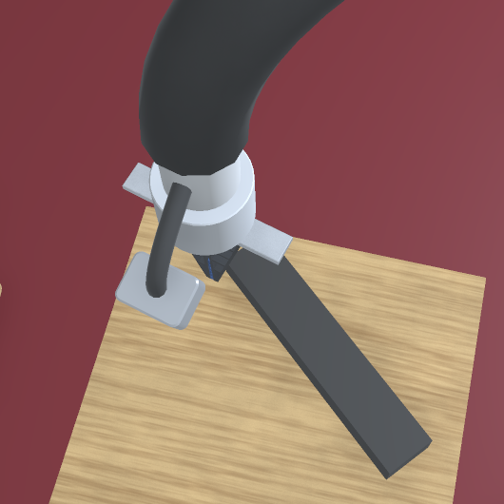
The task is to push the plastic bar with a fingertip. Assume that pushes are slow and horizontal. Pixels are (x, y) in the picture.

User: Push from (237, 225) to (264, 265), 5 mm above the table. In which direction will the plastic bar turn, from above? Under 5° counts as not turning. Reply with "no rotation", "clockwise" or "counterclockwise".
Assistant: no rotation
